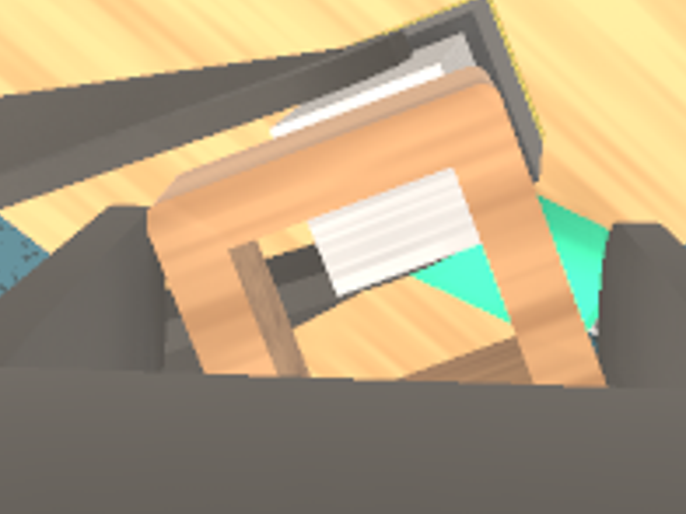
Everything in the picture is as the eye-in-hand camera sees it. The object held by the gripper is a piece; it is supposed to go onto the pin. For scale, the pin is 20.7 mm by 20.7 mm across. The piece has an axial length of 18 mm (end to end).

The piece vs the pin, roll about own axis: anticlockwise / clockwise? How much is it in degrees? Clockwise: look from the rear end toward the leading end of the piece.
1 degree clockwise
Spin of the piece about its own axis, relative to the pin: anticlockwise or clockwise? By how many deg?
1 degree clockwise
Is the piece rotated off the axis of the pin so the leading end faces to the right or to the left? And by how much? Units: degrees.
6 degrees left
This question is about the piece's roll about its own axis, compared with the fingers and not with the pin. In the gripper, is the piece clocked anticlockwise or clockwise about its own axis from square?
anticlockwise
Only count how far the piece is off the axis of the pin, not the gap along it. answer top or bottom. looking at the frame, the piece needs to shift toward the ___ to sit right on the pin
top
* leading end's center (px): (383, 273)
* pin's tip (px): (387, 181)
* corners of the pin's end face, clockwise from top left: (269, 129), (439, 63), (506, 234), (337, 296)
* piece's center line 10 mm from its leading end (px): (382, 297)
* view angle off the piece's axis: 13 degrees
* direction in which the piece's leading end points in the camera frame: [0.01, -0.14, 0.99]
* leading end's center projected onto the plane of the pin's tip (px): (403, 231)
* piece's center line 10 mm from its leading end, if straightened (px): (371, 298)
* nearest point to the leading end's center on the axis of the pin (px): (365, 217)
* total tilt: 6 degrees
